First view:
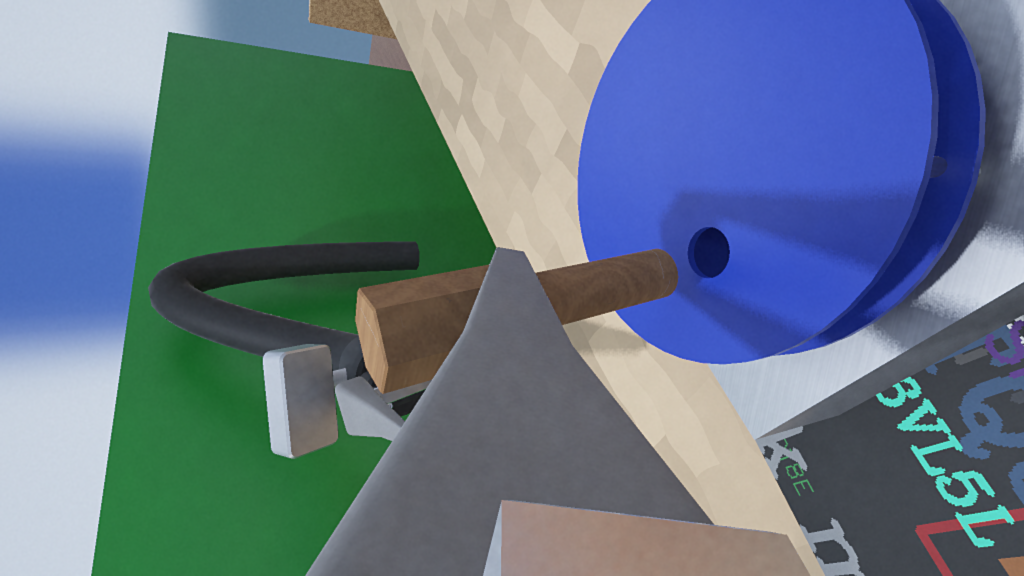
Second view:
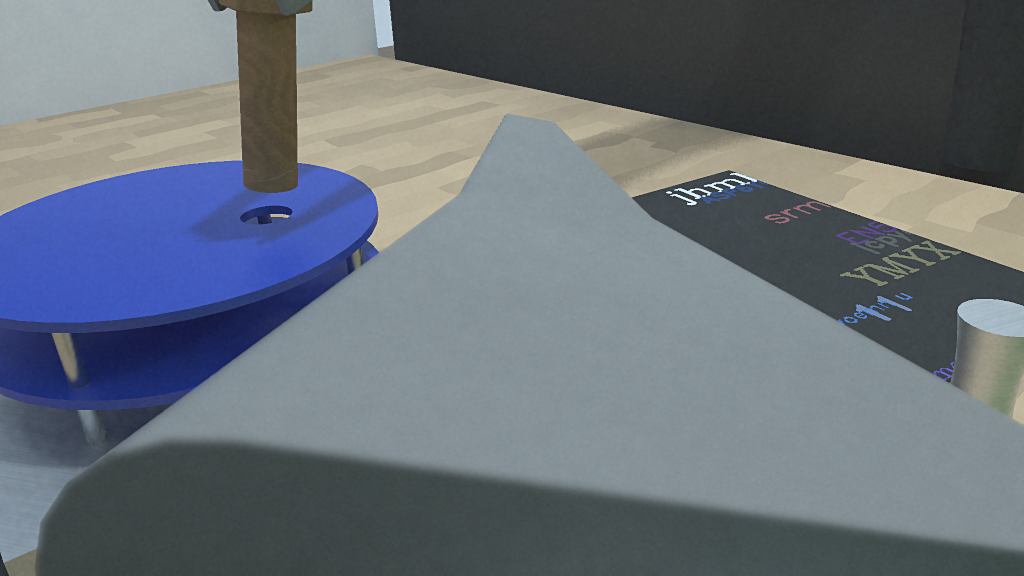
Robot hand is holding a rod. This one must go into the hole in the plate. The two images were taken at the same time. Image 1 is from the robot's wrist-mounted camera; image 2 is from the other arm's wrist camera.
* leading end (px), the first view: [658, 273]
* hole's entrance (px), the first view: [707, 252]
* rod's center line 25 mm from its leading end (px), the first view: [597, 287]
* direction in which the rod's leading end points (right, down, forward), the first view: [0.86, -0.18, 0.48]
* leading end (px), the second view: [270, 184]
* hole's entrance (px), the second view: [266, 214]
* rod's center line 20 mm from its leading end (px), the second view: [269, 117]
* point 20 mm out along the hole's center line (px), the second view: [255, 153]
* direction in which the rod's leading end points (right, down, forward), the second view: [-0.10, 0.90, 0.43]
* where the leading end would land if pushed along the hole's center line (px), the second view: [278, 224]
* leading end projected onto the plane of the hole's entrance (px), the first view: [687, 272]

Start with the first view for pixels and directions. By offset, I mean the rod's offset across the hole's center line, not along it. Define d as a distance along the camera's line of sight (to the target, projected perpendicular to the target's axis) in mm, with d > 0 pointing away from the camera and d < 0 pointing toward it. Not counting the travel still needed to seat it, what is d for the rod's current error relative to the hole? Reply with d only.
8.1

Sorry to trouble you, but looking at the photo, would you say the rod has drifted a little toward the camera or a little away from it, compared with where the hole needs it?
away

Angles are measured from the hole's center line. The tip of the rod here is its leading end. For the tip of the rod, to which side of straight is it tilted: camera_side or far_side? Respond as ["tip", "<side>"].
["tip", "far_side"]

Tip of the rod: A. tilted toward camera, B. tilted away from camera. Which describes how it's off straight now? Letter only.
B

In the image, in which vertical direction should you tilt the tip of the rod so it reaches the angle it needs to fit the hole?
Down

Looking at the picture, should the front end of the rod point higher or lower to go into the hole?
lower

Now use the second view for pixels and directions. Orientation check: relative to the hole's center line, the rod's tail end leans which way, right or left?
right

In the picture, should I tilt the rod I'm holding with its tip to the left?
No
